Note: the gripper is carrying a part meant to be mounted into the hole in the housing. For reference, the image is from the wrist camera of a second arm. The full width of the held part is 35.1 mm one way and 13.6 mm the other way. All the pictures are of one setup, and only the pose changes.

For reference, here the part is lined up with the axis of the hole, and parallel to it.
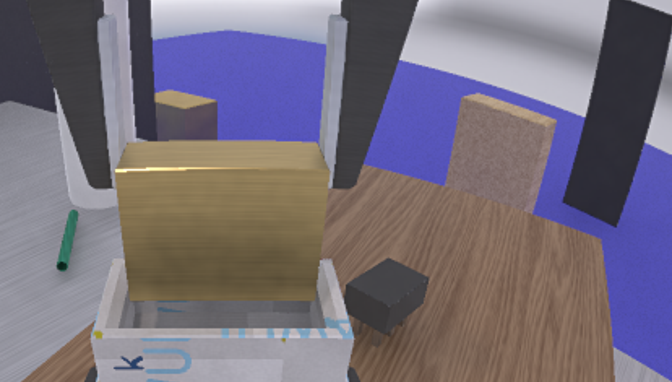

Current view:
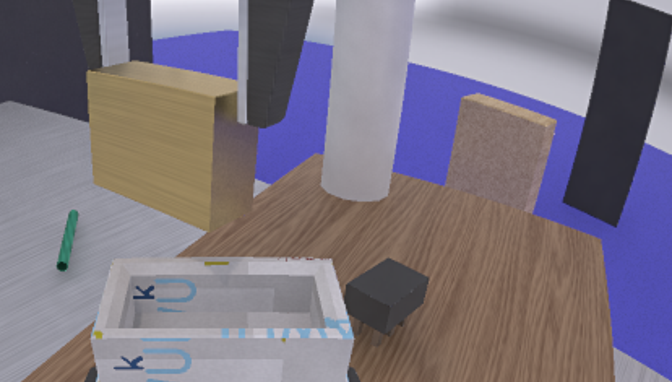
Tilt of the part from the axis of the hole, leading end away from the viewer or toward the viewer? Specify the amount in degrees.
Toward, 1°
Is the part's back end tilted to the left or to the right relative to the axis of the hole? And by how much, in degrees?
Right, 3°
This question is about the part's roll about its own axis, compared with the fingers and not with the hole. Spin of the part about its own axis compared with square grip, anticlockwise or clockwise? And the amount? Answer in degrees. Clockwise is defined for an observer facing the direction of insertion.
0°
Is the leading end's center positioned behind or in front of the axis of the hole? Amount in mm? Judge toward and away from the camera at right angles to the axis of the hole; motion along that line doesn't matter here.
Behind, 19 mm
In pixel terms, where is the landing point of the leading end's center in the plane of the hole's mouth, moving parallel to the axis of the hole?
(171, 245)

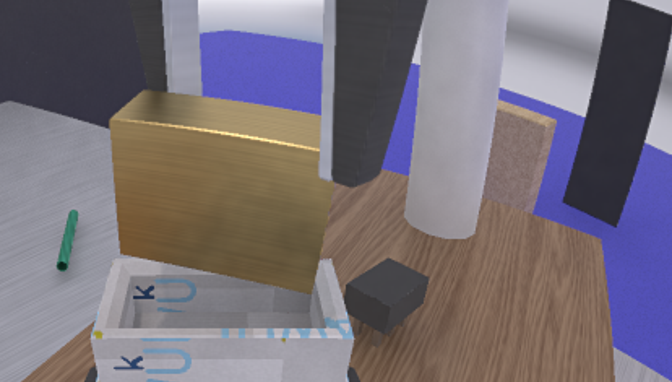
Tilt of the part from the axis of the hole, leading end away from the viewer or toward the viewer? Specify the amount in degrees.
Away, 6°
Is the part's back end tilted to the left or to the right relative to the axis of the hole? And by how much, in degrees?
Right, 3°
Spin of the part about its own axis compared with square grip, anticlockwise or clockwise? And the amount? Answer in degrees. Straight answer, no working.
Anticlockwise, 31°
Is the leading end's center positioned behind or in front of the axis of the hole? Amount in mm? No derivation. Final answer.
In front, 3 mm
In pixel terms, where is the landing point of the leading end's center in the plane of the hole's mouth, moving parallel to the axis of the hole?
(223, 302)

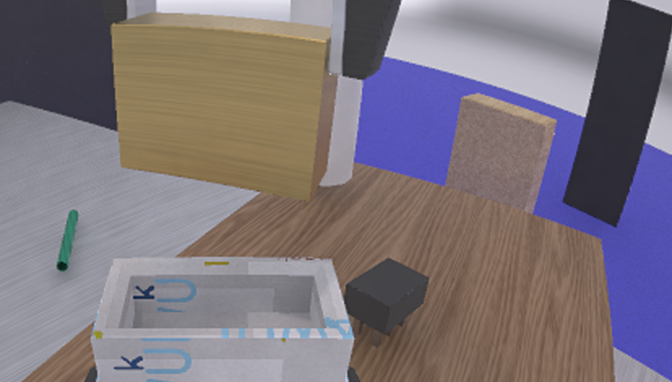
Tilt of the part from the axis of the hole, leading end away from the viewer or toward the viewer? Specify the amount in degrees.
Away, 2°
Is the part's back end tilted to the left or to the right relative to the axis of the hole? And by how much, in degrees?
Right, 1°
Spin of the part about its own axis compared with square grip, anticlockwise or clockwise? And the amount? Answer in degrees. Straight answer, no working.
Anticlockwise, 10°
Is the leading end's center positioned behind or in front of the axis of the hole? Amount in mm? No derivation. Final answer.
Behind, 4 mm
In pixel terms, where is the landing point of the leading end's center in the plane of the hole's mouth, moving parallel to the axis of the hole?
(223, 281)

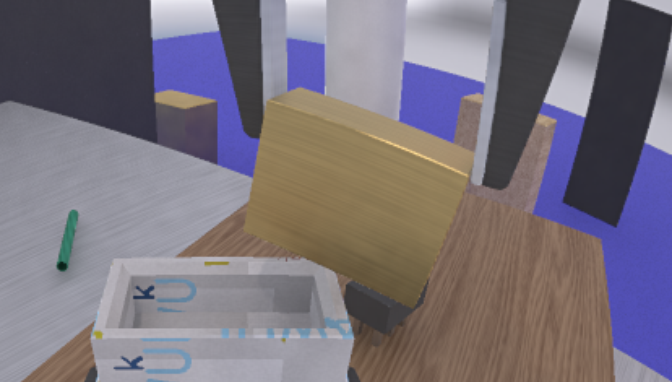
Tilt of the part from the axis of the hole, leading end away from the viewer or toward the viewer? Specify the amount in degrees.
Away, 1°
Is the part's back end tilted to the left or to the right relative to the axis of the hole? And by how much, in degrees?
Right, 8°
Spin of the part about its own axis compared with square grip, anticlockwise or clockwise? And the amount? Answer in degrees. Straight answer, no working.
0°
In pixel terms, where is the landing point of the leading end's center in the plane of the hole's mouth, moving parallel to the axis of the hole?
(332, 294)

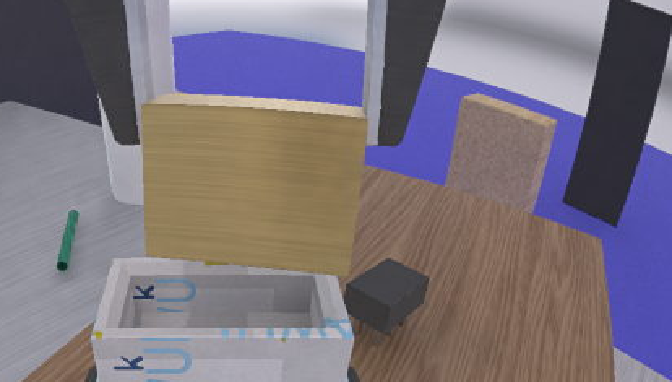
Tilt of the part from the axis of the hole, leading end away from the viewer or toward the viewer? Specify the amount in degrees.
Toward, 8°
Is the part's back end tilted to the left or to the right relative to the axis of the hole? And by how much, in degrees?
Right, 1°
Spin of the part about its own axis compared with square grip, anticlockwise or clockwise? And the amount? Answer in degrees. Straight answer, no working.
Clockwise, 5°
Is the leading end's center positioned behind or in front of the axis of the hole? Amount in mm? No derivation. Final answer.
In front, 4 mm
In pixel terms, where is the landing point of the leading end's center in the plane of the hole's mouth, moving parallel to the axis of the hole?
(248, 306)

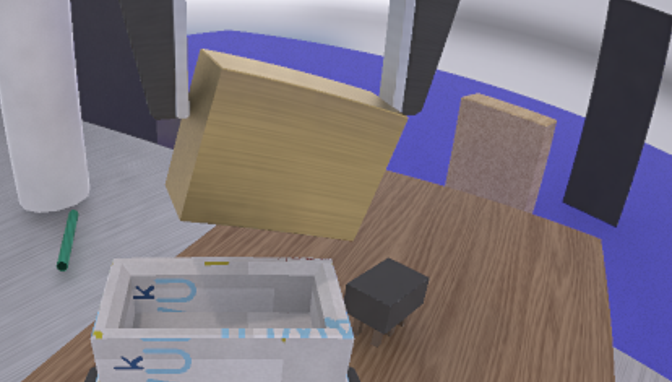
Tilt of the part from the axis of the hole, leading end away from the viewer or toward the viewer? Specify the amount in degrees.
Toward, 2°
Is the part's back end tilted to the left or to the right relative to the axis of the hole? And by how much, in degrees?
Right, 15°
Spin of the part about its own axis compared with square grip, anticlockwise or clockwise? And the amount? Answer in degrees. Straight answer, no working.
Anticlockwise, 6°
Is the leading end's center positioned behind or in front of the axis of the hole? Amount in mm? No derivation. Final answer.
Behind, 3 mm
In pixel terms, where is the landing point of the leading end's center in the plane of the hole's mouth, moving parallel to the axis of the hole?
(257, 283)

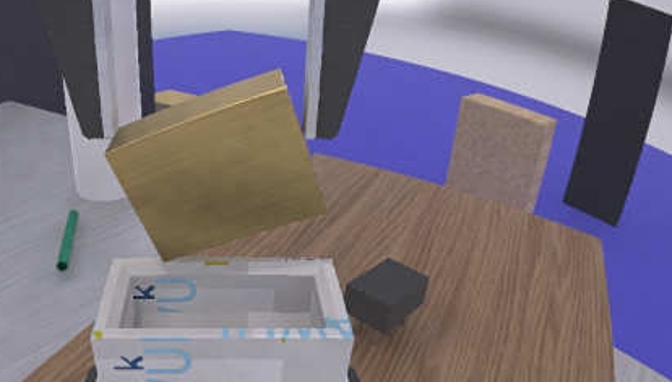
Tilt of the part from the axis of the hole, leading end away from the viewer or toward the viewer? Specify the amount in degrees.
Away, 2°
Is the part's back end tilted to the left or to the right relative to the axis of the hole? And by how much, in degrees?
Left, 21°
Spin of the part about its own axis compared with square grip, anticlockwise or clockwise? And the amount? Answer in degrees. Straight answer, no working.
Clockwise, 1°
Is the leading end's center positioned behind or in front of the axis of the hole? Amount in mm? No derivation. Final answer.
Behind, 13 mm
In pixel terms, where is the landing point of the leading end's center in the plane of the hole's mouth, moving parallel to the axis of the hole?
(242, 259)
